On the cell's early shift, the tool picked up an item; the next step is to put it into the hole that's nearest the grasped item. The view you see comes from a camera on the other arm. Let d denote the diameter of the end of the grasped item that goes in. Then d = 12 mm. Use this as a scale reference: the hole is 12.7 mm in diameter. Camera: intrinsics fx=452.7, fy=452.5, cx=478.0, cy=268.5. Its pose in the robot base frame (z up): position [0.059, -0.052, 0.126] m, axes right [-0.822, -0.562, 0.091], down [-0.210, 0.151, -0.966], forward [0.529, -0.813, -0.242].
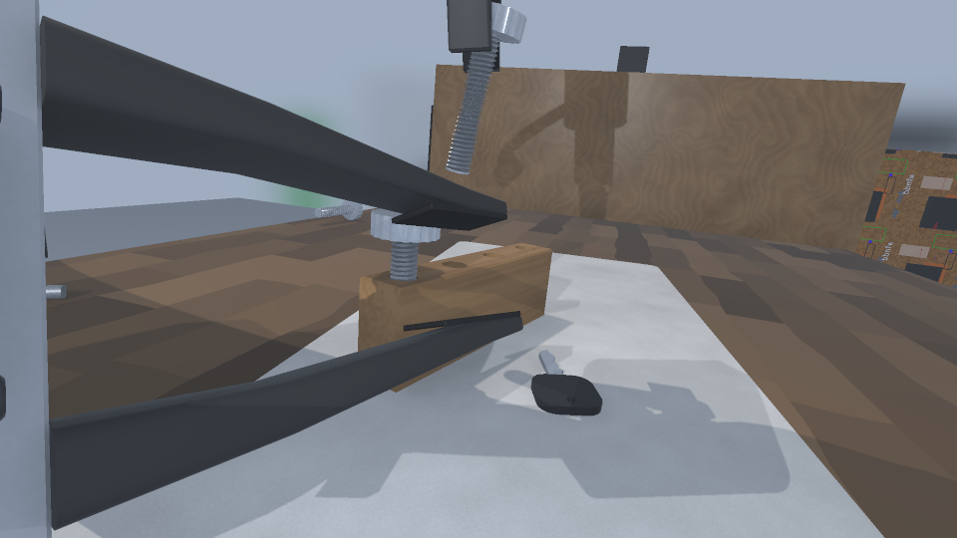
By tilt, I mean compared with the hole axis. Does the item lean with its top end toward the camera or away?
toward
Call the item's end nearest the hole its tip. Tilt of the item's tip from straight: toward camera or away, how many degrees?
Away, 5.9°
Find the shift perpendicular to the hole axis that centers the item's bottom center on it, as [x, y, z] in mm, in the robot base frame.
[-2.2, -1.1, 0.0]
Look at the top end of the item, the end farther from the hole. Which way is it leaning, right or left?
Right
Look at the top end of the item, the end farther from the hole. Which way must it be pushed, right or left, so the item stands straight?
Left
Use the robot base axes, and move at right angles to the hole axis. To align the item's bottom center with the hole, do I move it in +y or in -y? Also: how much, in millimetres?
1 mm -y
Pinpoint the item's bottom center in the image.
(457,171)
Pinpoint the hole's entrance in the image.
(454,264)
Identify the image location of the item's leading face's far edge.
(457,169)
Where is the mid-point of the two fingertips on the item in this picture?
(476,61)
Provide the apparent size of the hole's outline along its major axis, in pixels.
26
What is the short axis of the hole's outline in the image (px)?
6
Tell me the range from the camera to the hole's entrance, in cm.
22.5 cm
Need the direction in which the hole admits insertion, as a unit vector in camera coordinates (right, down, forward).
[-0.09, 0.97, 0.24]
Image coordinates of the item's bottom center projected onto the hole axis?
(462,171)
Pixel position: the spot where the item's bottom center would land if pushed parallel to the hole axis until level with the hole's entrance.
(449,264)
